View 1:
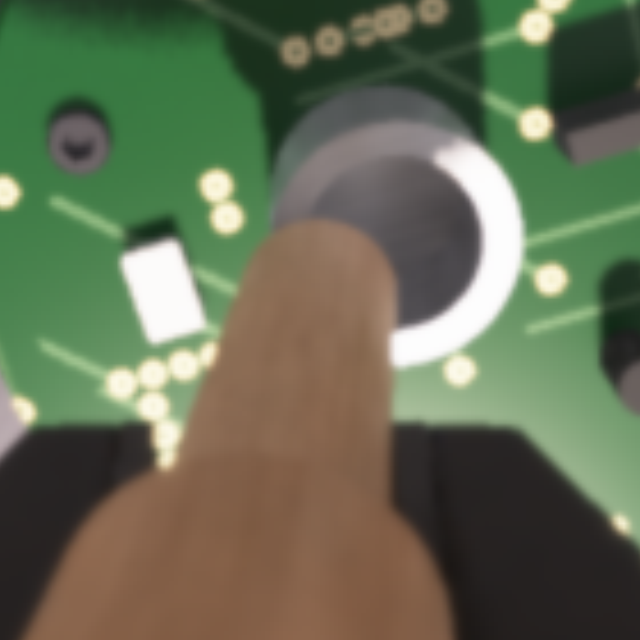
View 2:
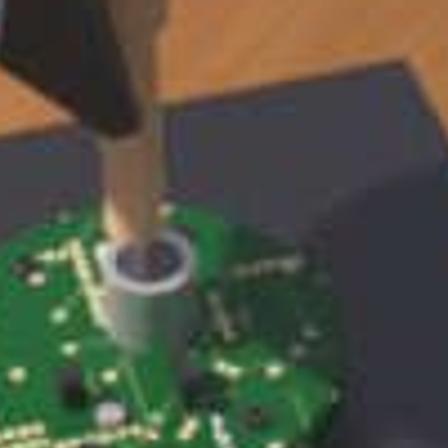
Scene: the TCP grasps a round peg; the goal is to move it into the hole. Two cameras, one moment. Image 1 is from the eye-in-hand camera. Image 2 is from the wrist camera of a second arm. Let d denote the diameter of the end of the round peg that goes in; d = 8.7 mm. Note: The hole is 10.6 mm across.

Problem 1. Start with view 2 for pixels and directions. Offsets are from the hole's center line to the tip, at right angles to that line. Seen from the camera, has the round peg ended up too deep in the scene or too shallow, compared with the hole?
Too deep

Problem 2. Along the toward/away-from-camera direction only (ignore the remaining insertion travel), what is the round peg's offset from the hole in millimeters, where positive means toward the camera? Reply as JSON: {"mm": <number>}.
{"mm": -4.6}

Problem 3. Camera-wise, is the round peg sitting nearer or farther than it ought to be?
farther

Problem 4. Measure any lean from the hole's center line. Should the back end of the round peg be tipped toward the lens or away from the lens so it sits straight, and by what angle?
Toward the lens, 5°

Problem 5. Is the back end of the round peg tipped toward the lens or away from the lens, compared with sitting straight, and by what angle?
Away from the lens, 5°

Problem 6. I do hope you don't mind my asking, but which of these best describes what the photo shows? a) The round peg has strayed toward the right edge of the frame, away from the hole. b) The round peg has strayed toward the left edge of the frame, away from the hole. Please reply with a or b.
b
